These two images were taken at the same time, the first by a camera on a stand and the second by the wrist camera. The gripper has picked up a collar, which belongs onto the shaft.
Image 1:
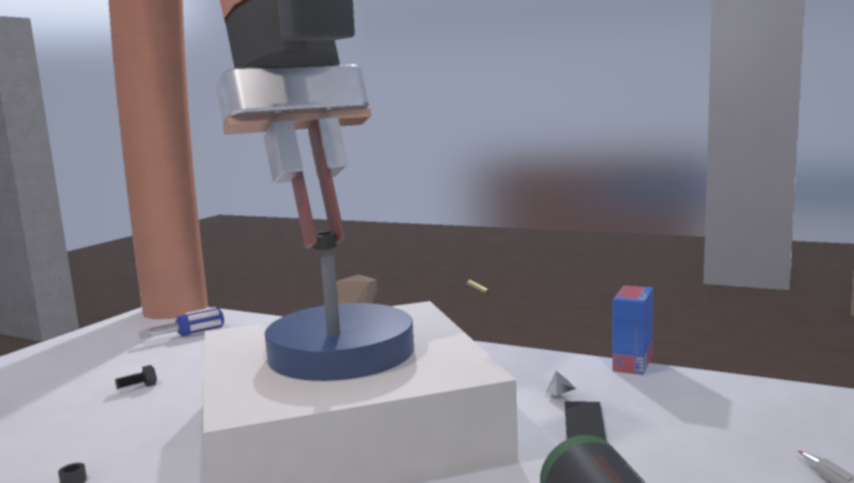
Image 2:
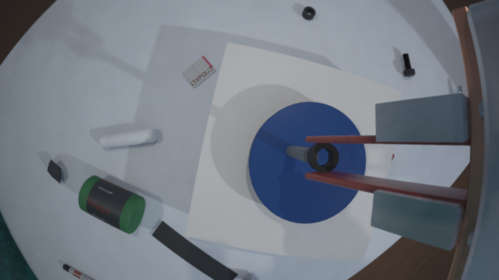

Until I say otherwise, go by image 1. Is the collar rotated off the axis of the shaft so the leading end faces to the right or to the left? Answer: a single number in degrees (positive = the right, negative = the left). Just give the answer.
0.0
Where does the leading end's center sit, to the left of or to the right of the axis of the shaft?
left
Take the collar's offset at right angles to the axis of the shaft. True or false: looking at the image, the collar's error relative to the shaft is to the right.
False
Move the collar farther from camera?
No
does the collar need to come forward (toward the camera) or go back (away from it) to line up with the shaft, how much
forward, 3.9 mm
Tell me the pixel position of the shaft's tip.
[327, 255]
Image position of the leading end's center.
[324, 247]
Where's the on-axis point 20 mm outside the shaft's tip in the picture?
[324, 225]
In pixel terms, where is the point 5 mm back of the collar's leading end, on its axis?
[324, 239]
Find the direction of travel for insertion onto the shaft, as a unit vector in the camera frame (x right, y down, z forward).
[0.05, 0.98, 0.20]
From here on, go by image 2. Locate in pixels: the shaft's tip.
[311, 155]
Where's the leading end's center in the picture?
[320, 156]
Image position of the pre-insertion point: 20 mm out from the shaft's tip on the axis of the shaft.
[322, 158]
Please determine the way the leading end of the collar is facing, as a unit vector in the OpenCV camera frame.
[0.03, 0.02, 1.00]
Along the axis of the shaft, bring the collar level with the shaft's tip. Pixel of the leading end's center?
[317, 156]
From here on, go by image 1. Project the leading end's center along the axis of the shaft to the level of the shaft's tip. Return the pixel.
[325, 254]
